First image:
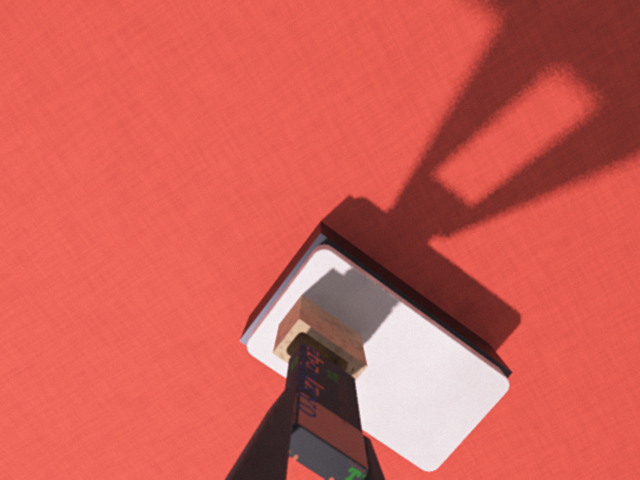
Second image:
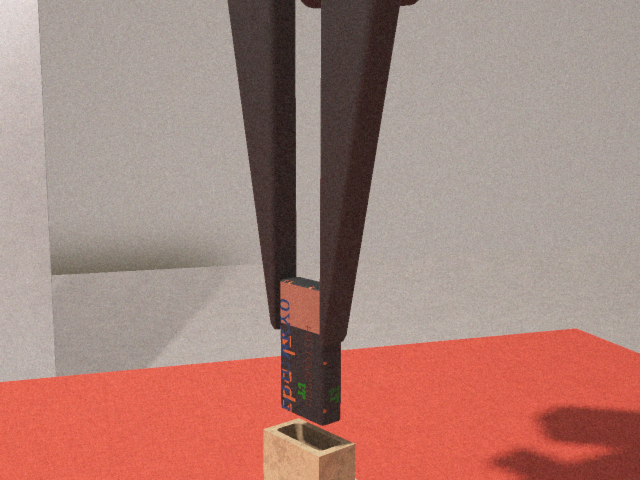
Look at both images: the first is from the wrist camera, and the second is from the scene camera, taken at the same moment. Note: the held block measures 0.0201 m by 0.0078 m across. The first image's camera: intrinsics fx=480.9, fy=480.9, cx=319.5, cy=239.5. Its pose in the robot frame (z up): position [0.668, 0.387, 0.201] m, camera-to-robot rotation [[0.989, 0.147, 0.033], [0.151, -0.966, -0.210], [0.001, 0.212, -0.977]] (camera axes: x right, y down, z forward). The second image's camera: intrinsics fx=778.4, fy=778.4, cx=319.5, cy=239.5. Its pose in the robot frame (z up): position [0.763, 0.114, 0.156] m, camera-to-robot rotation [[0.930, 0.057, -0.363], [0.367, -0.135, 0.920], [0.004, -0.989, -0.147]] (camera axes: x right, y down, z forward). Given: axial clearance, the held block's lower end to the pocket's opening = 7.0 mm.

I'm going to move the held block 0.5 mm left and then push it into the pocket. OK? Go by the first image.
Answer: Yes. It's already straight, so go ahead.
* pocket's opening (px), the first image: (320, 359)
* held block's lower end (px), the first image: (322, 370)
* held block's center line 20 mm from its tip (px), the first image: (322, 408)
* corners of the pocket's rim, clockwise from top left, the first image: (300, 329), (356, 367), (339, 389), (283, 351)
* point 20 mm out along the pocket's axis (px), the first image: (320, 393)
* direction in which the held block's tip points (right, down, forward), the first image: [0.00, -0.22, 0.98]
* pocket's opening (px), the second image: (308, 436)
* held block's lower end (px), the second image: (310, 413)
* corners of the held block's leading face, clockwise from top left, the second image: (279, 407), (299, 401), (342, 420), (322, 427)
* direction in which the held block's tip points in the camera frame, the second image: [0.00, 0.99, 0.15]
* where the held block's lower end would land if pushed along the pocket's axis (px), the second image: (310, 436)
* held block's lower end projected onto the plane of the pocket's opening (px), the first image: (321, 359)
